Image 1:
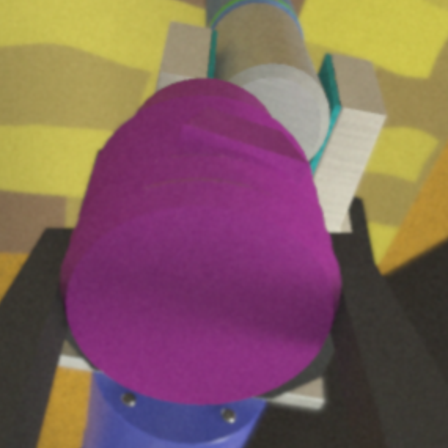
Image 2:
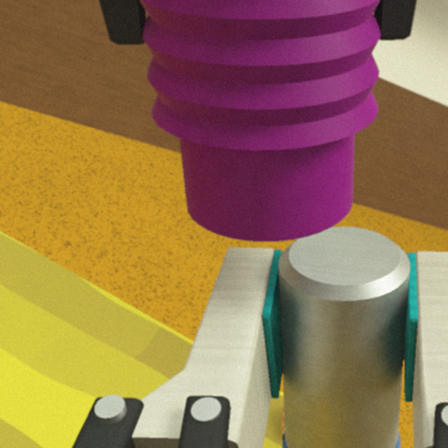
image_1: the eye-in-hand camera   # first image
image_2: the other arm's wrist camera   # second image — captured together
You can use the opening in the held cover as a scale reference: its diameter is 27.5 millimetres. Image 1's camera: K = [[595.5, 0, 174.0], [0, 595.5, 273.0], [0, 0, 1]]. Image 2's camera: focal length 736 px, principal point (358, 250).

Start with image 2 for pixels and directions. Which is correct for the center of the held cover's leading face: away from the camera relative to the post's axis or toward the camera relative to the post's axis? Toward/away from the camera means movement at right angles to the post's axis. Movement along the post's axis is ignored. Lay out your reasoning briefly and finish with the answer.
Image 2: leading end at (270, 201), post at (344, 254)
Image 1: leading end at (201, 153), post at (268, 128)
Let g be the gap along the axis, d the offset away from image 2's camera, and s the offset to the right in image 2
s ≈ -13.7 mm
In image 2 it looks 9.4 mm out along the axis: 0.85 g + 0.52 d + 0.03 s = 9.4
In image 1 it looks 1.9 mm out along the axis: 0.43 g - 0.85 d + 0.3 s = 1.9
Solving: g = 12.1 mm, d = -0.9 mm
So: toward
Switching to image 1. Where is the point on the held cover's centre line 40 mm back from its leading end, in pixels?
(199, 287)
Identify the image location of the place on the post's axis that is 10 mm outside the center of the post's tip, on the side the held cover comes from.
(272, 150)
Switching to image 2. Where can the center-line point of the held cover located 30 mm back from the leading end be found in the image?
(263, 34)
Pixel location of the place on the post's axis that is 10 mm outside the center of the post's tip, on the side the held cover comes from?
(345, 208)
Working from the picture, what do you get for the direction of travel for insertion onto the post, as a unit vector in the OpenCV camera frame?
[-0.02, 0.86, 0.52]
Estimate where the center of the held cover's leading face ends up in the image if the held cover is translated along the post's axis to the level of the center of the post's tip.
(272, 257)
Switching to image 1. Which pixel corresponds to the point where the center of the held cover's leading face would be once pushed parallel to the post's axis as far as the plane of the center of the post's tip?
(202, 126)
